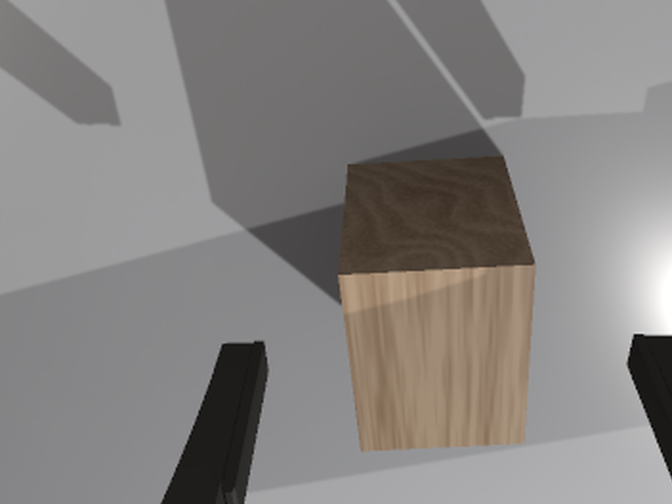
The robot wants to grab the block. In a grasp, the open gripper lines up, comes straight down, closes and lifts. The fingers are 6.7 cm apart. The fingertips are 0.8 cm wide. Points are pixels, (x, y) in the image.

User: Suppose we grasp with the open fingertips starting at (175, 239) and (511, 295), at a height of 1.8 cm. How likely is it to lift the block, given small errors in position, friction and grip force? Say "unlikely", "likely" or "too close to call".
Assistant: too close to call
